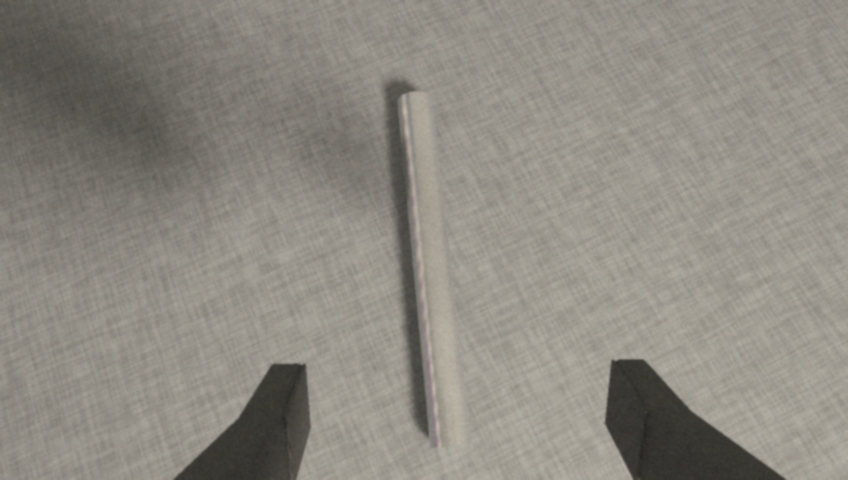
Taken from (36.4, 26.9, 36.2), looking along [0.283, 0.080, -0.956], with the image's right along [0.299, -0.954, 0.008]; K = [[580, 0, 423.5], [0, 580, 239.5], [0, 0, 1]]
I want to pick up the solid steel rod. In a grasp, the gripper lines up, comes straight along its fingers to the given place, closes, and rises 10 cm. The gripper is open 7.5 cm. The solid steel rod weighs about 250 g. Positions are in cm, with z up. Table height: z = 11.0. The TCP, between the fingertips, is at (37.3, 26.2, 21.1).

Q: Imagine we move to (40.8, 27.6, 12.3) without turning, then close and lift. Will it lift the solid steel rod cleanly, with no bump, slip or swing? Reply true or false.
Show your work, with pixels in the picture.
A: Open fingertips: (345, 308) and (525, 306)
Their height above the table: 1.3 cm
Way in: clear.
The fingers overlap it by 1.0 cm from their tips.
Width at the pads: 1.5 cm
Once gripped, the pads press on it about 5° from head-on.
Weight: about 250 g
Center of mass: (431, 257)
The pads can hold that.
Answer: true

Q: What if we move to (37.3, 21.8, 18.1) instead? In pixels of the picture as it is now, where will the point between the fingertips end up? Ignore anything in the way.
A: (593, 443)

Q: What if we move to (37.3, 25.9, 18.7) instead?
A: (461, 400)

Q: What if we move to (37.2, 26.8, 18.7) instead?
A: (432, 392)

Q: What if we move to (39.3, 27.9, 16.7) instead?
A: (416, 324)

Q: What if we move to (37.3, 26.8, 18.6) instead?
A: (432, 390)

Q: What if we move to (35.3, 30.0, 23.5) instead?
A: (263, 427)

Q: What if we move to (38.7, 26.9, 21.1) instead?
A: (446, 330)
